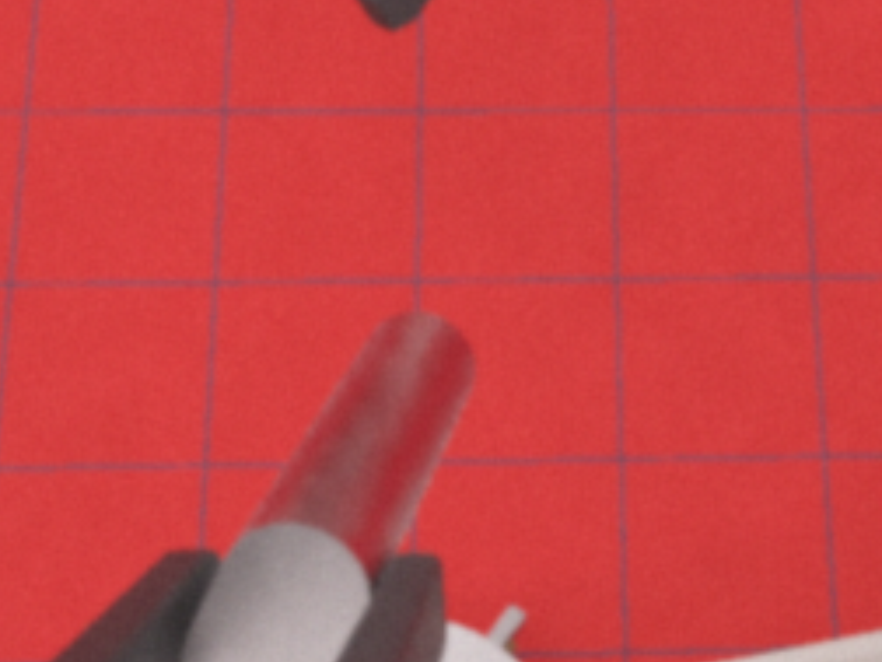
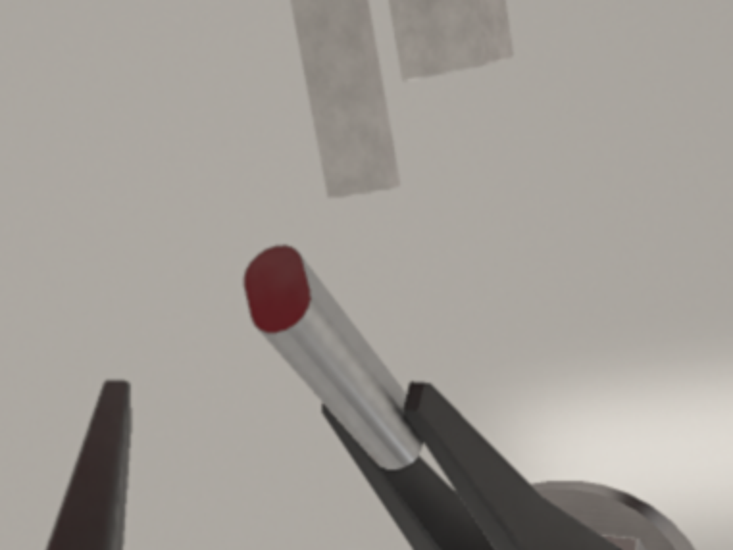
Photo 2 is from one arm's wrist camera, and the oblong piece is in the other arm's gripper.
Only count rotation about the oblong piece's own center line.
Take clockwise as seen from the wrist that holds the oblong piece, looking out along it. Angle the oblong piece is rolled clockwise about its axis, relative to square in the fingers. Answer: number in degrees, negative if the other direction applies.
28
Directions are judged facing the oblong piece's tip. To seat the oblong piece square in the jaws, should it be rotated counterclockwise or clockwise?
clockwise
